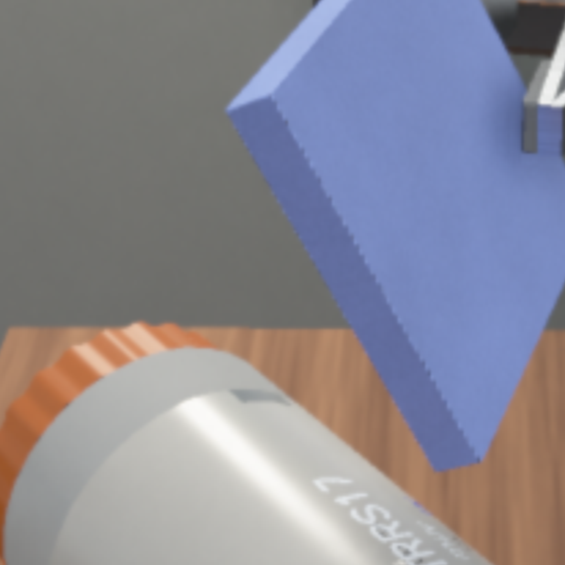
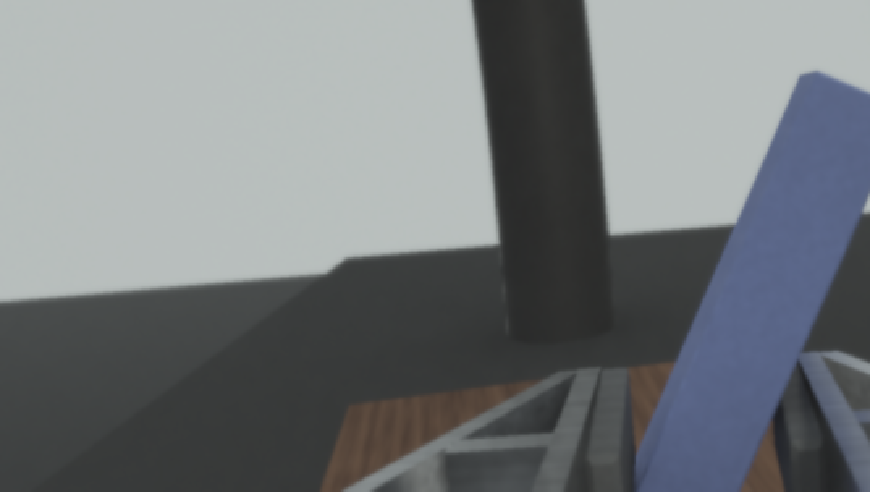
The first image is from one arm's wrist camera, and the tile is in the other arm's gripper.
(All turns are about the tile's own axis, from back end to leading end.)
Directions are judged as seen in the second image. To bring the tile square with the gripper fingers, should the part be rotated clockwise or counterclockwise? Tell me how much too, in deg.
counterclockwise, 27 degrees
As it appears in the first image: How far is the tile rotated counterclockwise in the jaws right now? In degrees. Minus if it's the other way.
27
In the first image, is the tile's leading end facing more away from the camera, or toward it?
toward
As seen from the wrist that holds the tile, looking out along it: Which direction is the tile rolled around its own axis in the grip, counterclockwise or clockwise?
clockwise
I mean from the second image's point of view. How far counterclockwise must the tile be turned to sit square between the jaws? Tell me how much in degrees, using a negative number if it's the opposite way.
27
